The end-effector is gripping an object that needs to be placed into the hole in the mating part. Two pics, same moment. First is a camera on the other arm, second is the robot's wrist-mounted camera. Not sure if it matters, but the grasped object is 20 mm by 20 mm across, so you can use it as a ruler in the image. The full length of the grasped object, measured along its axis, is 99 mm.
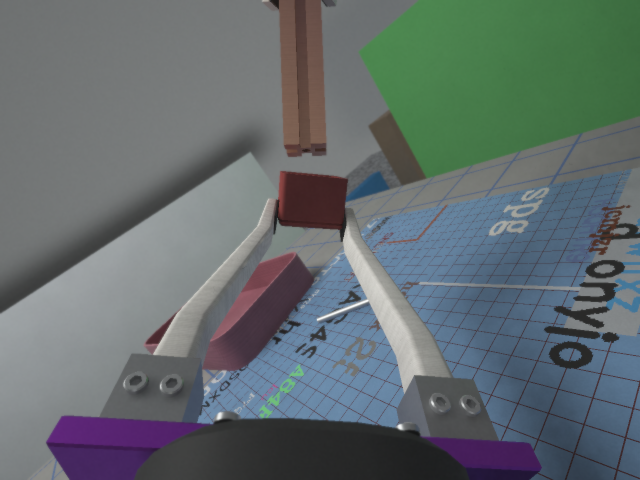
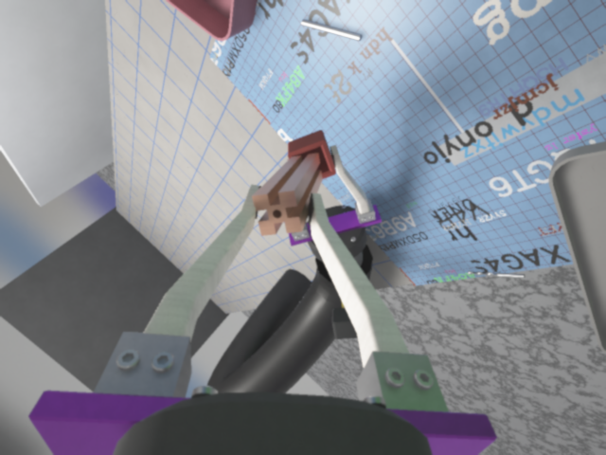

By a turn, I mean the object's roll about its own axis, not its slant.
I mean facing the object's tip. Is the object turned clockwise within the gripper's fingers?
Yes
